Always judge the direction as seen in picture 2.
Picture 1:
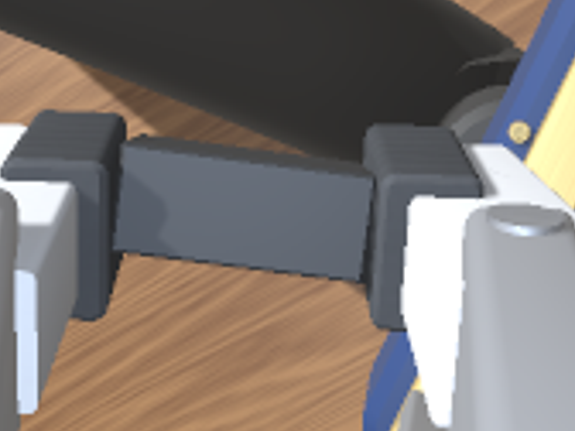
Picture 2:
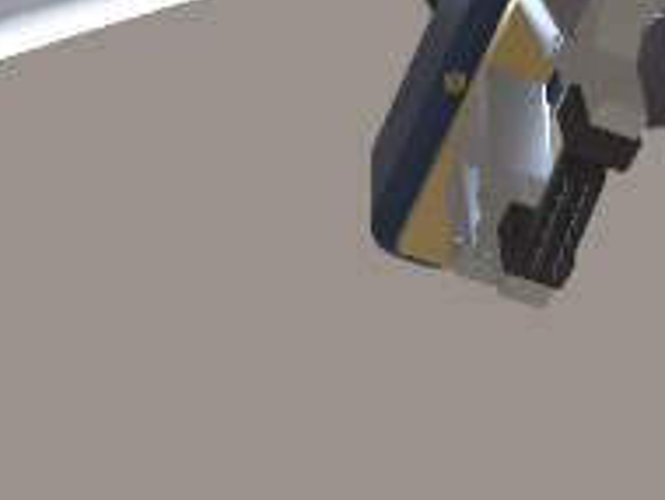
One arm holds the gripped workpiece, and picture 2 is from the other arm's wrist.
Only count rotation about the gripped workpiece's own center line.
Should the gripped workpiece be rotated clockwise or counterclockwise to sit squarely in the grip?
Clockwise
